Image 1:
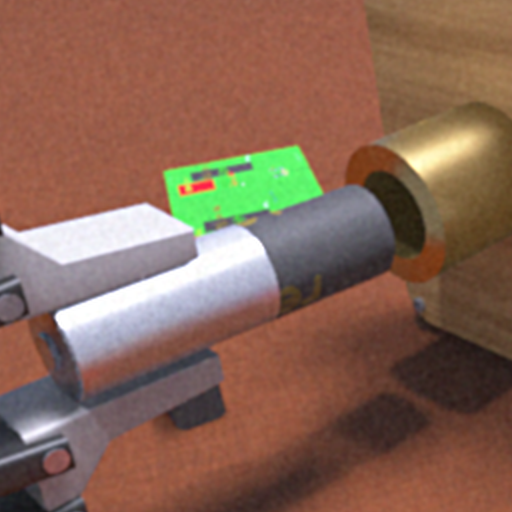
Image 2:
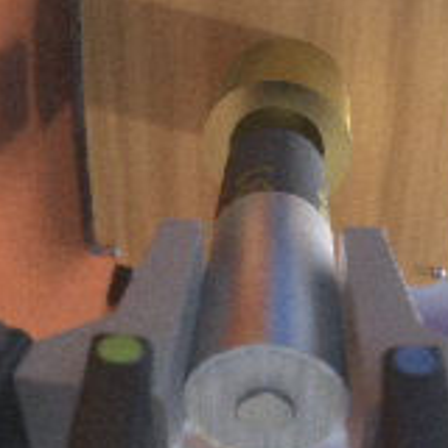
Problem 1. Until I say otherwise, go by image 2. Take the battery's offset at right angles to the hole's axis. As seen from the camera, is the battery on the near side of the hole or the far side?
far

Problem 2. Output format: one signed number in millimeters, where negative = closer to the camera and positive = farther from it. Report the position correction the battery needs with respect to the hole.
-1.0

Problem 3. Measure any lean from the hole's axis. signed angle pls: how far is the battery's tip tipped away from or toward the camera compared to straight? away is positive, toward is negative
+3°

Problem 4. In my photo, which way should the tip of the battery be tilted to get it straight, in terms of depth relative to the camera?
Toward the camera

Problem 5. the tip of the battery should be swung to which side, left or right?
right

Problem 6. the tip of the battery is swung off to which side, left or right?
left
